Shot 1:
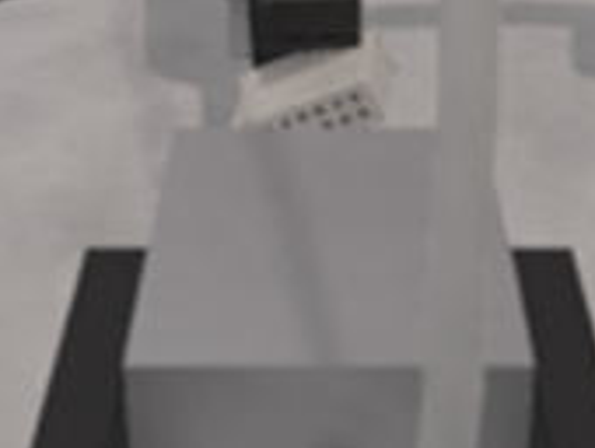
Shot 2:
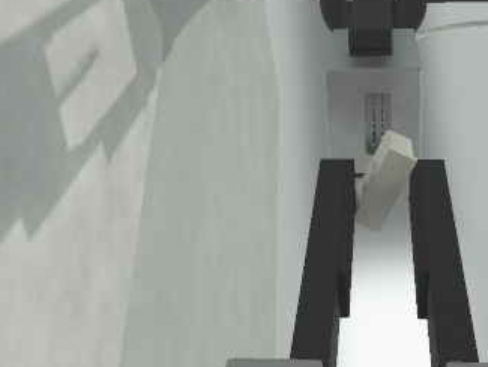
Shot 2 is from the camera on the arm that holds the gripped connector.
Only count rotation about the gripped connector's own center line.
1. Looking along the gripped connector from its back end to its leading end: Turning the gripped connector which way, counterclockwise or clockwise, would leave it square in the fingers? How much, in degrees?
26° counterclockwise
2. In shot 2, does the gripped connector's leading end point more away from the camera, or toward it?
away
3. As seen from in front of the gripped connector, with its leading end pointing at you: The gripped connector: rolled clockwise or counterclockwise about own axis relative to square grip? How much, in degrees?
26° counterclockwise
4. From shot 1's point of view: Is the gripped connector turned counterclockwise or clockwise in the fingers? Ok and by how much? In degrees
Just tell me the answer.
26° counterclockwise
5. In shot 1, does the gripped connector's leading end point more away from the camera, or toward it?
toward
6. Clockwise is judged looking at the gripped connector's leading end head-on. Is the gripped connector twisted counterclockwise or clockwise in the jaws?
counterclockwise
